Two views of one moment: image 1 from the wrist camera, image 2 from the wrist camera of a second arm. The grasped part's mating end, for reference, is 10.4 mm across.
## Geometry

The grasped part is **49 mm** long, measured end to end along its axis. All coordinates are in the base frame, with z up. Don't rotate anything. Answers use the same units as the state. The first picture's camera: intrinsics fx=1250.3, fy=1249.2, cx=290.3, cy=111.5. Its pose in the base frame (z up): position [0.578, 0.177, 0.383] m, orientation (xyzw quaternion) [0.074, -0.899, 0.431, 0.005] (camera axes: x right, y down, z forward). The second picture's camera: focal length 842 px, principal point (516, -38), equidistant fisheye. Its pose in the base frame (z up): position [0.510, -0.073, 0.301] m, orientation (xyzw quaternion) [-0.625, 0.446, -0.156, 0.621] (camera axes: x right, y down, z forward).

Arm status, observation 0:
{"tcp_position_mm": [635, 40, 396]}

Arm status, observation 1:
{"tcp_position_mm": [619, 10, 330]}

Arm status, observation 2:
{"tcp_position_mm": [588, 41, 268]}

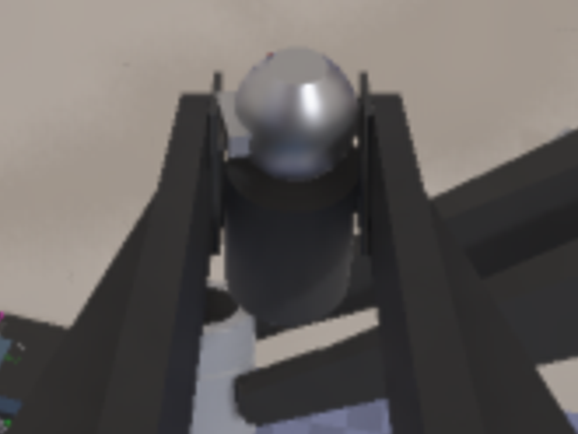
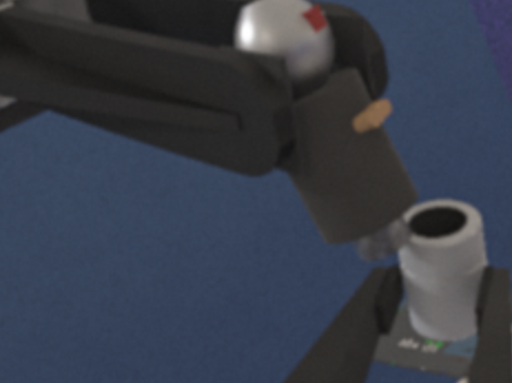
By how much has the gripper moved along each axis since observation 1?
[-31, 31, -62]
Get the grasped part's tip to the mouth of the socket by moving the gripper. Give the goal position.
[601, 41, 265]
